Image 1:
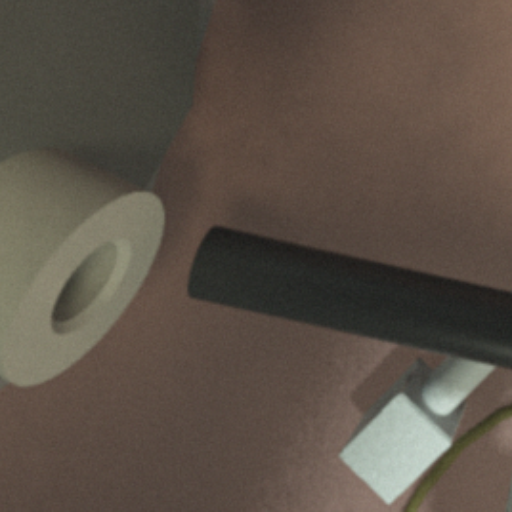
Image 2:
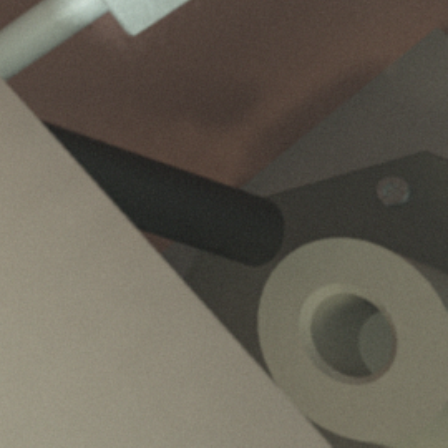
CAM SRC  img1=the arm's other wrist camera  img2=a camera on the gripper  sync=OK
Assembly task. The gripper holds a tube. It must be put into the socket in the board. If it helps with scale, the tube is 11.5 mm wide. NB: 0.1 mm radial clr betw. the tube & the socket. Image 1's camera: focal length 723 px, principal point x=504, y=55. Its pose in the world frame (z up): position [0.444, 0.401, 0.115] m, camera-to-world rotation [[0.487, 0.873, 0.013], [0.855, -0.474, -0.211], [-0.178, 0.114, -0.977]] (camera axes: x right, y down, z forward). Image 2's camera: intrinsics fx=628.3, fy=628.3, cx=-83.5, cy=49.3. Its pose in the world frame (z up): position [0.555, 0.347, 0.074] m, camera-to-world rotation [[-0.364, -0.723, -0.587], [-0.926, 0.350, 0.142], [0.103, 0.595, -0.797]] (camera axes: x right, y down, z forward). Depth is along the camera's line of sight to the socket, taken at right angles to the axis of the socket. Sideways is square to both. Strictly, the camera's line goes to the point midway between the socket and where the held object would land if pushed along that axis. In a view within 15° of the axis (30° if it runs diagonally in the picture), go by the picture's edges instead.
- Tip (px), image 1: x=204, y=261
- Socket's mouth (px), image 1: x=93, y=285
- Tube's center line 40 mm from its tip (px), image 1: x=449, y=316
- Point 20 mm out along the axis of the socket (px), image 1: x=217, y=349
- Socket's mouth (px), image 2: x=344, y=332
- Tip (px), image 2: x=257, y=231
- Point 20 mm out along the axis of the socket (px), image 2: x=258, y=305
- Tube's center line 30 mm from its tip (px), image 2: x=98, y=177
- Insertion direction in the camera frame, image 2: [0.85, 0.36, 0.38]
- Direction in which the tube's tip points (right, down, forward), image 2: [0.93, 0.33, 0.16]
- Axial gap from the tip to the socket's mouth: 7 mm
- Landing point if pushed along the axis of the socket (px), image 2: x=283, y=241
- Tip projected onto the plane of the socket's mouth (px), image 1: x=167, y=242

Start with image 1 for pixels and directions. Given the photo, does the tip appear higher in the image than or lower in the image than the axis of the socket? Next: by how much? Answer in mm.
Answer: Higher, 10 mm

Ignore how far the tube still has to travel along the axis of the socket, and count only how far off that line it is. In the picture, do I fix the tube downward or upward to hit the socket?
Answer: Fix it downward in the picture.

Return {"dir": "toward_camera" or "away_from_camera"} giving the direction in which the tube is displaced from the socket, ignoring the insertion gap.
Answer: {"dir": "away_from_camera"}

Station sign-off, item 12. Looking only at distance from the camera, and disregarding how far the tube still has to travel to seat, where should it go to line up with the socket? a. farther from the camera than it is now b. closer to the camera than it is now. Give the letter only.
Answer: b

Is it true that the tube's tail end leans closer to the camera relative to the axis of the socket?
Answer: No

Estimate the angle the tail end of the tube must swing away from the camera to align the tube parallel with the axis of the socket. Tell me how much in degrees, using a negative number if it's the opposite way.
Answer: -2.2

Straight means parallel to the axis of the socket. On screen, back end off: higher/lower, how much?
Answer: Higher, 13.0°

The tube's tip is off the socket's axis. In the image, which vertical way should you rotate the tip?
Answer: Up
